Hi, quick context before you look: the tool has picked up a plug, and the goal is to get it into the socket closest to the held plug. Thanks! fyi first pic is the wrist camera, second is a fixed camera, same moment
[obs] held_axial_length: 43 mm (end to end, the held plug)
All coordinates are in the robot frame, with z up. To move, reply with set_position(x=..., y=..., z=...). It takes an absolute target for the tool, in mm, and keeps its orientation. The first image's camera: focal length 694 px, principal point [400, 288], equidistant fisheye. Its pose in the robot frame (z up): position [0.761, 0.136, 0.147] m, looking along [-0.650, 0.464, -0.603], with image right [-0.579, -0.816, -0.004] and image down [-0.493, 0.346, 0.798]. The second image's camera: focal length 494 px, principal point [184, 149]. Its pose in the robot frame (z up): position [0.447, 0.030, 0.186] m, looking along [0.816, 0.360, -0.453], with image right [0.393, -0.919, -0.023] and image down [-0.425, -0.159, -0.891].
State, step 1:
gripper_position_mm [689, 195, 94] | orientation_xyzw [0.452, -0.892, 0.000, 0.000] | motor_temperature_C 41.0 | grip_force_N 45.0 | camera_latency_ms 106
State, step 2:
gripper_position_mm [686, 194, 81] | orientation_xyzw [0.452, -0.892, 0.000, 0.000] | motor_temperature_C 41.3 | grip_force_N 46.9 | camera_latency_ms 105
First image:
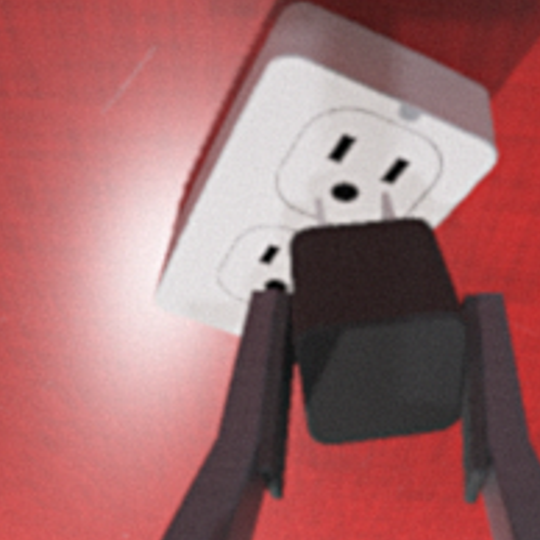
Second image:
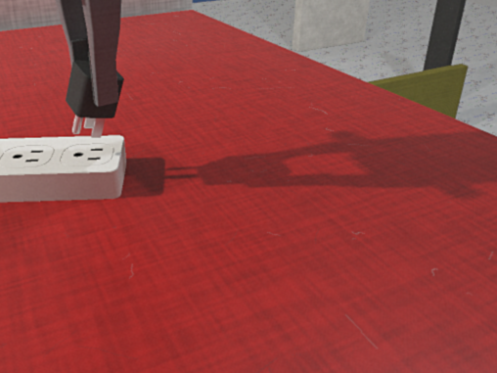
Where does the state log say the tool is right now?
[686, 194, 81]

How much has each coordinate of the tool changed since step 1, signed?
[-3, -1, -13]

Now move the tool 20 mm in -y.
set_position(x=686, y=174, z=81)
